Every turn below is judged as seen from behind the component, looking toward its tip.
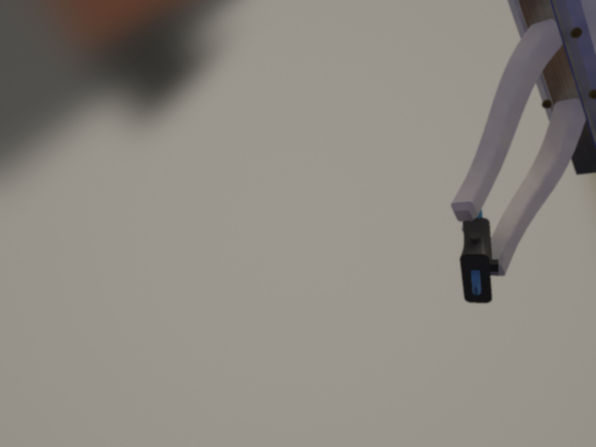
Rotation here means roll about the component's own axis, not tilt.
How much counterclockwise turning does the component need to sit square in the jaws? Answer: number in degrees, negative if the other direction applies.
-16
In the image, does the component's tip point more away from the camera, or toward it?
Toward
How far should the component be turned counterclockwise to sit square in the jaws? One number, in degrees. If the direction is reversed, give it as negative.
-16
